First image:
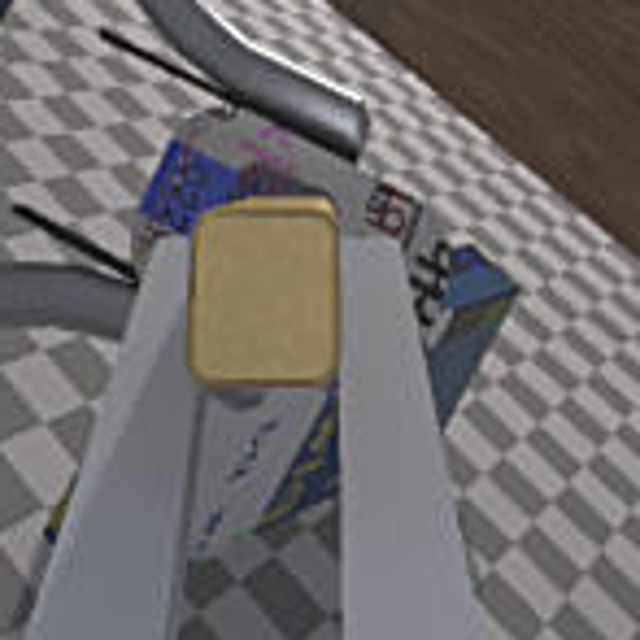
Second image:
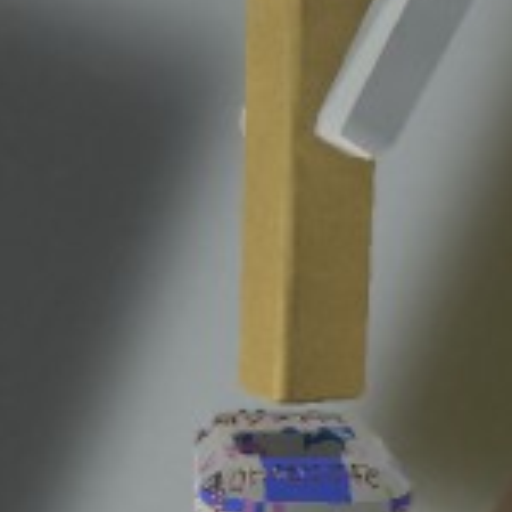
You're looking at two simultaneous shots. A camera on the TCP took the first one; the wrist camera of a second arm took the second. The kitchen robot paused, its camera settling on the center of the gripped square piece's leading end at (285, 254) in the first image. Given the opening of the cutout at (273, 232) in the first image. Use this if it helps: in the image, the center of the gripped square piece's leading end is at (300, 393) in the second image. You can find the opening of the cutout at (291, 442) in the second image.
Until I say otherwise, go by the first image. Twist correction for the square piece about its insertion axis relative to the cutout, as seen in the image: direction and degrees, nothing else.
clockwise 24°

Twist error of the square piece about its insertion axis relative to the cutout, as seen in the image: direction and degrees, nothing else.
counterclockwise 24°

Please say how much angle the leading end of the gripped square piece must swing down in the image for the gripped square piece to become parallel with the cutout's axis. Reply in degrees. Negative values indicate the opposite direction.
0

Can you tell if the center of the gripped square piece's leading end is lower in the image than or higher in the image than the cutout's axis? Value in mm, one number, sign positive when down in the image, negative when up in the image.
+1.8

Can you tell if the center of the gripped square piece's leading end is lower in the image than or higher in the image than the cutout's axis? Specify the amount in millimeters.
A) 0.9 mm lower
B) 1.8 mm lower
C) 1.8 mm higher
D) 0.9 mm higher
B

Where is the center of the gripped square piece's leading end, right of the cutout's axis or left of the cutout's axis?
Right

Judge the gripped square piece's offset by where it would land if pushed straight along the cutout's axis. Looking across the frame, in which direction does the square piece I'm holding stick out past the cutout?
To the right.

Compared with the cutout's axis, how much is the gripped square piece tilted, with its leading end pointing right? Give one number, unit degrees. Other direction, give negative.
0
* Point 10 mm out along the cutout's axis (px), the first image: (270, 236)
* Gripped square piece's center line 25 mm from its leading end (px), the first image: (278, 268)
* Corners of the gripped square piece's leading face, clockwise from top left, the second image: (239, 389), (316, 382), (363, 398), (283, 405)
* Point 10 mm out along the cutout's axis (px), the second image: (294, 347)
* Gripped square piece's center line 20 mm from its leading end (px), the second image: (307, 198)
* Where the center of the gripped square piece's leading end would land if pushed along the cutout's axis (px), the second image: (299, 438)
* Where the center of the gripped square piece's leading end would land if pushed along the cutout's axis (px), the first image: (287, 252)
